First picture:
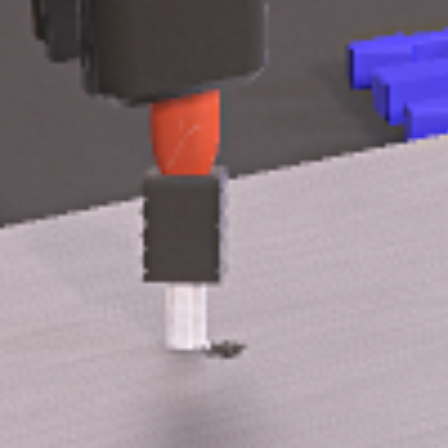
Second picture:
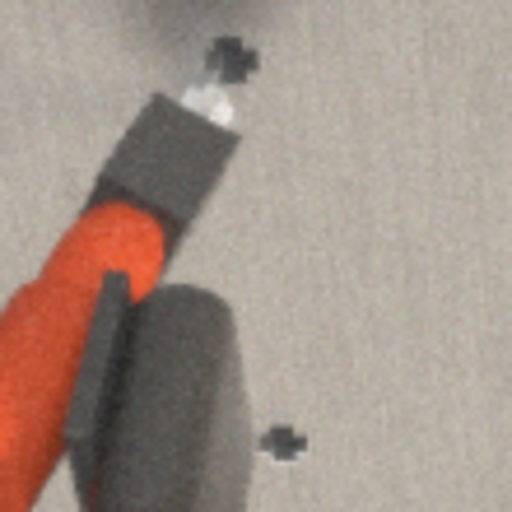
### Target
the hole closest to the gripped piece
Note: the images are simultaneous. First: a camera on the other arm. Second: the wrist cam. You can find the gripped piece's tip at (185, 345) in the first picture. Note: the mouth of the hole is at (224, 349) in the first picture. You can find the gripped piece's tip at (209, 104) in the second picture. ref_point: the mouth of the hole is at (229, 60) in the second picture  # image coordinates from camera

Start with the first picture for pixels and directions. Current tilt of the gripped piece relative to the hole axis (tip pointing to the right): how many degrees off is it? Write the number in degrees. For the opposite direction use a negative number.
-4
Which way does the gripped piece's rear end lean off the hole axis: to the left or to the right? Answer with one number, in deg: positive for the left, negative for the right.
-4
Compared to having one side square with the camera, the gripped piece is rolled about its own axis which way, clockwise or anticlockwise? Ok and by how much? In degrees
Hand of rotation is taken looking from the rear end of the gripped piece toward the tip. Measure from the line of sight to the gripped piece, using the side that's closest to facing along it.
Can't tell exactly from this view: probably between 45 deg clockwise and 14 deg anticlockwise. I'd look again from closer, or from another side.
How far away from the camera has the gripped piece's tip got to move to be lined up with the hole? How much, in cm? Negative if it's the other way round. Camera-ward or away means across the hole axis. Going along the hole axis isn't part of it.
-0.04
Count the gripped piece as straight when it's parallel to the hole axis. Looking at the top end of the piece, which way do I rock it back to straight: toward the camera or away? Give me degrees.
Toward the camera, 12°
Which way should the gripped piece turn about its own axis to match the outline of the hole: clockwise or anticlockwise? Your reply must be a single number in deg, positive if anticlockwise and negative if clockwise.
28
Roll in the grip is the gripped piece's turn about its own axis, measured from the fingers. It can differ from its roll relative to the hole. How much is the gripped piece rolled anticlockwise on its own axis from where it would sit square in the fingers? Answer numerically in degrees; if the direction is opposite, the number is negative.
-28
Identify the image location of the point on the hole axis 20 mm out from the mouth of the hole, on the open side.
(213, 170)
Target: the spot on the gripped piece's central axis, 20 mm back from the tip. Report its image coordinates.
(184, 155)
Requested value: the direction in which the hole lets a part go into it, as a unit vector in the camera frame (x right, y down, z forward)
[0.07, 0.90, 0.43]
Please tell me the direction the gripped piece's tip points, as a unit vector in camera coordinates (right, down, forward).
[0.01, 0.97, 0.24]
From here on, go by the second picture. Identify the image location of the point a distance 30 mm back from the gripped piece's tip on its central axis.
(61, 336)
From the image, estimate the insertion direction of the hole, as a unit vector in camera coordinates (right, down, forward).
[0.00, -0.60, 0.80]
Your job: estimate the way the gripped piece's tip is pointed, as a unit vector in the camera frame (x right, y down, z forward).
[0.17, -0.48, 0.86]
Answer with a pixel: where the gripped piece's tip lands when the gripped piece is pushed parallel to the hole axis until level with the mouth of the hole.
(210, 100)
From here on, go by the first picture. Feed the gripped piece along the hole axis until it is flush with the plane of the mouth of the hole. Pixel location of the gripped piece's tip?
(185, 350)
